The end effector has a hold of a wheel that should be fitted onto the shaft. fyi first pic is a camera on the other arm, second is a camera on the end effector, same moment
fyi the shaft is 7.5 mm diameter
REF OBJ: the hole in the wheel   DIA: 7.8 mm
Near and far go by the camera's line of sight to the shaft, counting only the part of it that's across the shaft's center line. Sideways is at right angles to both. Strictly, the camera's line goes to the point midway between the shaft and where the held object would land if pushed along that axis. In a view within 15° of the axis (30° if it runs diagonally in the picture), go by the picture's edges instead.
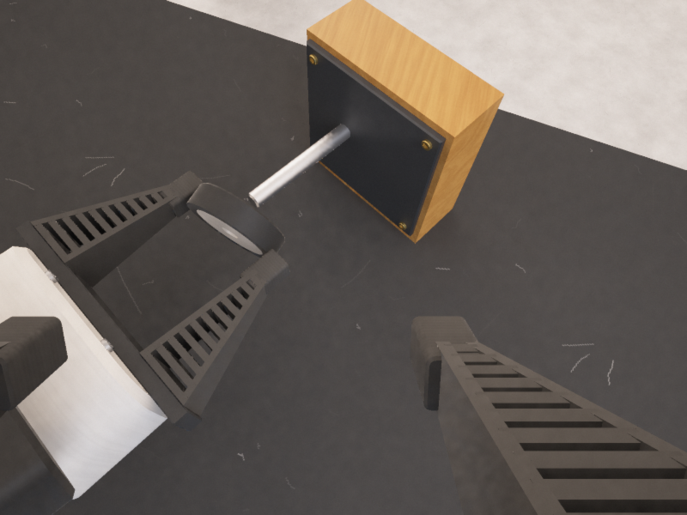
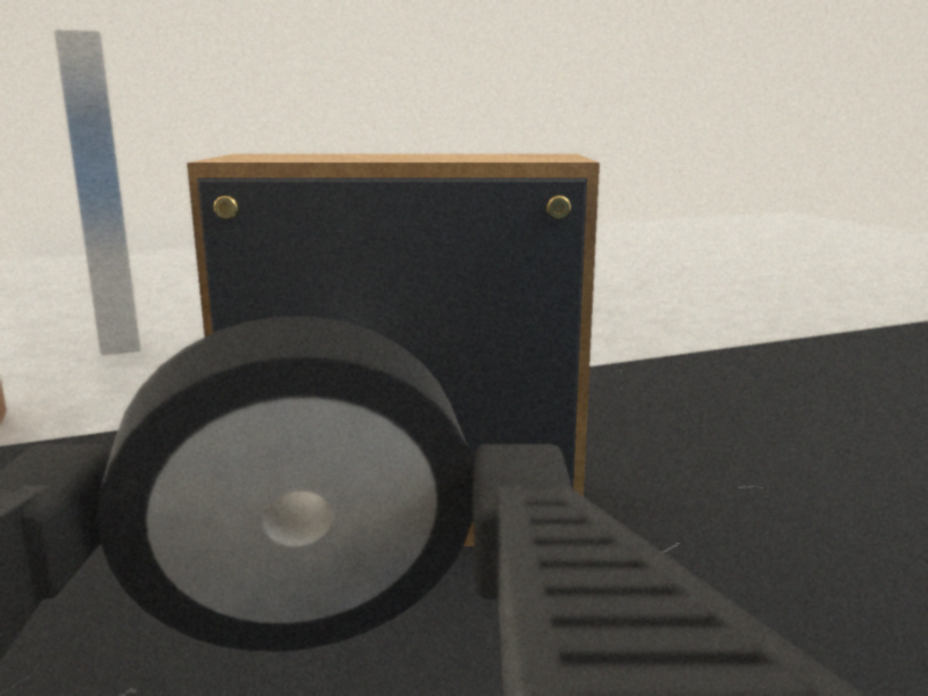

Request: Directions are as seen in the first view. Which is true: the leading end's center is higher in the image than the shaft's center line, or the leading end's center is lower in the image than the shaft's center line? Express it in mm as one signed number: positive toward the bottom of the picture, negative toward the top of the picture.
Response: 1.6
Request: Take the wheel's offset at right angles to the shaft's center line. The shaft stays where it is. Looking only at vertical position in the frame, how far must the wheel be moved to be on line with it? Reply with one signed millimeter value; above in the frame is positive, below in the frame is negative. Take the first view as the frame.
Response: +1.6 mm
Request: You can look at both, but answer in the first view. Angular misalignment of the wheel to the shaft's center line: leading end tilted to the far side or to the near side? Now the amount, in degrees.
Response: 3° to the near side
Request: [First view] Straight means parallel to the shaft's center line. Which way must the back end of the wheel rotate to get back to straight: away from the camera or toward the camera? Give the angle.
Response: Toward the camera, 3°
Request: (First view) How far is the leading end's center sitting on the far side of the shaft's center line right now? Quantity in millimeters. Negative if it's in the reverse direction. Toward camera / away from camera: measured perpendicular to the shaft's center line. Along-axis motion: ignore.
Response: -5.5
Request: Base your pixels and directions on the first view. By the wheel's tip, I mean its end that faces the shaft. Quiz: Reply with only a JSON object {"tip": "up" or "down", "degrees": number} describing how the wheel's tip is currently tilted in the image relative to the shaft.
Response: {"tip": "up", "degrees": 17}
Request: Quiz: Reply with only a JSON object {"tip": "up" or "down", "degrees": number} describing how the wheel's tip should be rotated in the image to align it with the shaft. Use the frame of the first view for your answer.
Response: {"tip": "down", "degrees": 17}
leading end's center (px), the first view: (244, 212)
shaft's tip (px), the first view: (252, 201)
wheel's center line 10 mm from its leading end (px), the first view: (230, 232)
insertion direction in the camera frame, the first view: [0.71, -0.62, 0.33]
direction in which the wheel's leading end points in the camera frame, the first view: [0.52, -0.83, 0.22]
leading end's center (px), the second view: (294, 464)
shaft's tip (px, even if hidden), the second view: (276, 468)
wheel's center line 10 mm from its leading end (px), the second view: (297, 516)
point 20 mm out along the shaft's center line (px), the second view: (234, 548)
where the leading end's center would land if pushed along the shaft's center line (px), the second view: (305, 441)
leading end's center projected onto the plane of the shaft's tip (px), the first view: (257, 202)
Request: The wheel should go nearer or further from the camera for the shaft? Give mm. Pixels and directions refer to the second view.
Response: Further, 5.5 mm.
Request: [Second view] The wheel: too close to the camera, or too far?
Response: Too close
